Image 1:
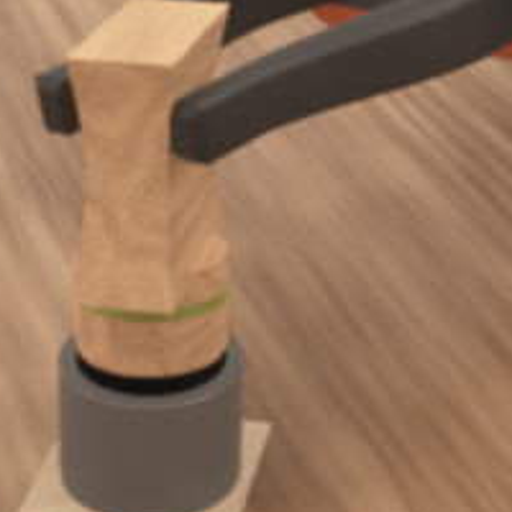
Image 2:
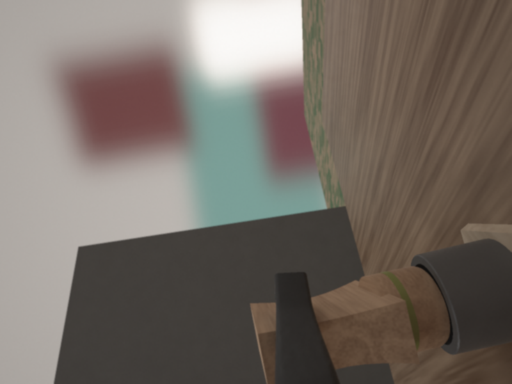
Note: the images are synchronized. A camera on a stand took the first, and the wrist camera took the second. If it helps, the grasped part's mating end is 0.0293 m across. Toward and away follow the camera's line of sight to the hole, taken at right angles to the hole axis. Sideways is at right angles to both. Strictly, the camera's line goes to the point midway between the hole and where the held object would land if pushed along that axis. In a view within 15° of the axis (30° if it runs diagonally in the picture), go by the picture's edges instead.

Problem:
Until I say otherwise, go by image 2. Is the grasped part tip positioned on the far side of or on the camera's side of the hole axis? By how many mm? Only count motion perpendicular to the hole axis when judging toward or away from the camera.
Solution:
0 mm
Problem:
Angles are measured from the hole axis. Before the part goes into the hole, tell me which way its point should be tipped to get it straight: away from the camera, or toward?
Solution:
Toward
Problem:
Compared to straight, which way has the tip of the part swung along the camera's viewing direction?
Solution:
Away from the camera
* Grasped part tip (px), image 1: [152, 346]
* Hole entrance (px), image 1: [151, 355]
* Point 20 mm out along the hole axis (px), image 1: [151, 265]
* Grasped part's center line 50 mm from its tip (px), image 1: [151, 100]
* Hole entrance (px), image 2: [431, 303]
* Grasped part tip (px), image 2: [426, 304]
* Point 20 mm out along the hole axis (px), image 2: [378, 315]
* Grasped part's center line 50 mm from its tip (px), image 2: [295, 334]
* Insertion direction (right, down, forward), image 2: [0.97, -0.24, -0.05]
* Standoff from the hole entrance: 2 mm
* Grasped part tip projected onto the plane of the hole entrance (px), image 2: [431, 303]
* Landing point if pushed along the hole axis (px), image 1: [152, 355]
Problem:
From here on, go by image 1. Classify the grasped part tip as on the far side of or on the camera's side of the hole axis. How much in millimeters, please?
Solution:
0 mm
